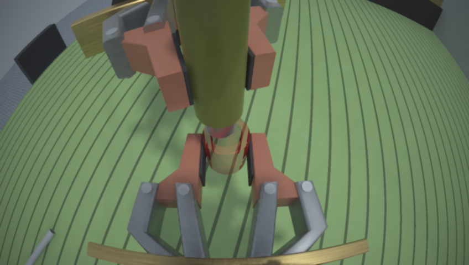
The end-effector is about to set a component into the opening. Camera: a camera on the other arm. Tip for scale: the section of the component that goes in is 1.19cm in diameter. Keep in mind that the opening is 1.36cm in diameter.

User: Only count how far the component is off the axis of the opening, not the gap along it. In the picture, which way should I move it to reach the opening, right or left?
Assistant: right

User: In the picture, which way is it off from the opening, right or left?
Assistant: left
